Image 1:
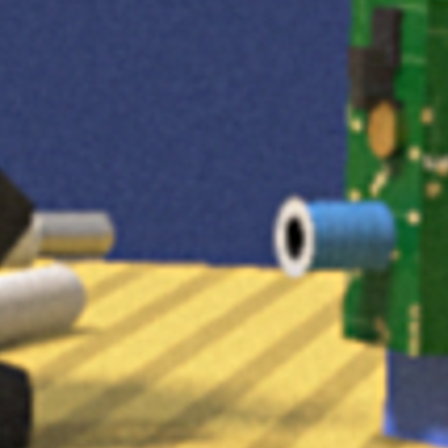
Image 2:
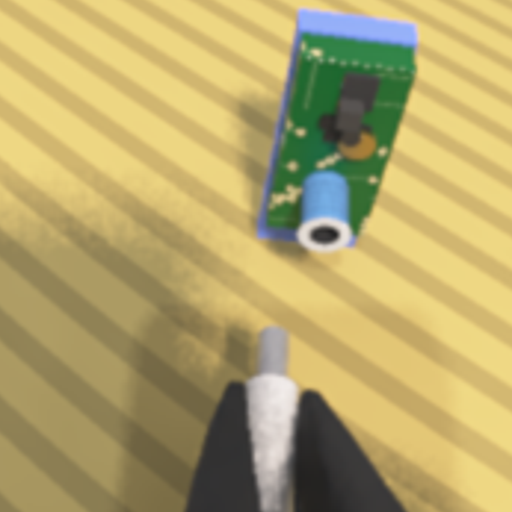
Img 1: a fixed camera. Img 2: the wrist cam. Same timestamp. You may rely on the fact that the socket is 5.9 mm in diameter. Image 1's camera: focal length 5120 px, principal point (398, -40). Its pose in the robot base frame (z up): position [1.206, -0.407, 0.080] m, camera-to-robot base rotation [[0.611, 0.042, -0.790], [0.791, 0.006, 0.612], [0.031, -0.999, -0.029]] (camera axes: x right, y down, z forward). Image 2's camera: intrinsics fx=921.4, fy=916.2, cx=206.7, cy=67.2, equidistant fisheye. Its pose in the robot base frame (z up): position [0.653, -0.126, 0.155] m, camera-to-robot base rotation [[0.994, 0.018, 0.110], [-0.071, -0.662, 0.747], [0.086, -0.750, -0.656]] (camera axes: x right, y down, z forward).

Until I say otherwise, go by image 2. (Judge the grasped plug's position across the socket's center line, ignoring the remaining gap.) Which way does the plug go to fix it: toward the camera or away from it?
Away from the camera, 1.2 mm.
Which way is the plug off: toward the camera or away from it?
Toward the camera, 1.2 mm.
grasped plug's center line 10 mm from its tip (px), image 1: (33, 235)
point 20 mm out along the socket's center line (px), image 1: (150, 240)
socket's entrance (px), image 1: (294, 238)
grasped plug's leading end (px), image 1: (106, 234)
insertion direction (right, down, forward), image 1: [0.88, 0.01, 0.48]
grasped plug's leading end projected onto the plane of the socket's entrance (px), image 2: (279, 230)
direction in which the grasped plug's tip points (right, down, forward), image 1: [0.88, 0.01, 0.48]
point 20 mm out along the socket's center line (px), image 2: (323, 326)
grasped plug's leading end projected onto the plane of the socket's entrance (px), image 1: (264, 232)
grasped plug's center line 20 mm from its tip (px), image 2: (267, 438)
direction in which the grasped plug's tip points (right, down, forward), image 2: [0.09, -0.65, 0.75]
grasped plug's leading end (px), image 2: (274, 331)
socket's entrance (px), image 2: (324, 235)
